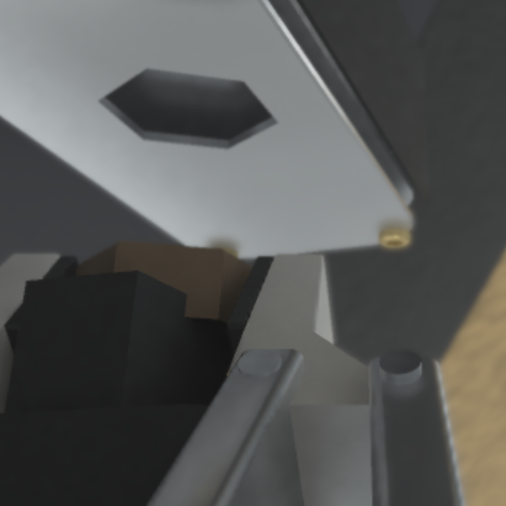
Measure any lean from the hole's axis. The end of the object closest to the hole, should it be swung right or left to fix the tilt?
It should be swung left.
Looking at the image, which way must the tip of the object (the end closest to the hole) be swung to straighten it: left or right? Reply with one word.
left
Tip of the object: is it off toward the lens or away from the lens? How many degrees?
Toward the lens, 2°
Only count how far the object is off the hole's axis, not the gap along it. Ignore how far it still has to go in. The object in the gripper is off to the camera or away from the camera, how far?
To the camera, 5.0 mm.
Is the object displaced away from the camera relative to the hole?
No
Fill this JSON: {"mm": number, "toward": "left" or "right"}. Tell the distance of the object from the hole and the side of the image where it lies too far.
{"mm": 0.6, "toward": "left"}
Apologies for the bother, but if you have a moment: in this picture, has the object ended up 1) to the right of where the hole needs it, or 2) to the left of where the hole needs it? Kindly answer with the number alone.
2
